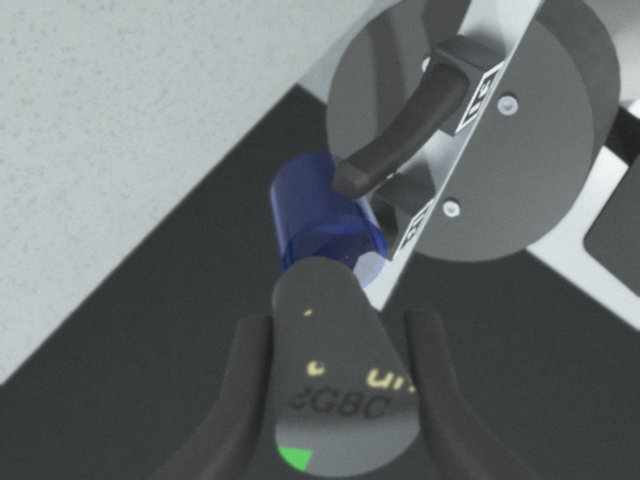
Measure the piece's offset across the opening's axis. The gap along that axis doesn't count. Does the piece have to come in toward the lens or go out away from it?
in
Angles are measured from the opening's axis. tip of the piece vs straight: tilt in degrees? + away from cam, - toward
+6°
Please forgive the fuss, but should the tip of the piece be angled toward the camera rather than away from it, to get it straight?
Yes
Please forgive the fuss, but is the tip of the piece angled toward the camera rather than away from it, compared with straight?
No
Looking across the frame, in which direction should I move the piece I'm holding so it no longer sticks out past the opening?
To the right.
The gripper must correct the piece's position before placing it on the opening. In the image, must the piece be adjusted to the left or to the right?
To the right
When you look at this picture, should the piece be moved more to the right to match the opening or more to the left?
right
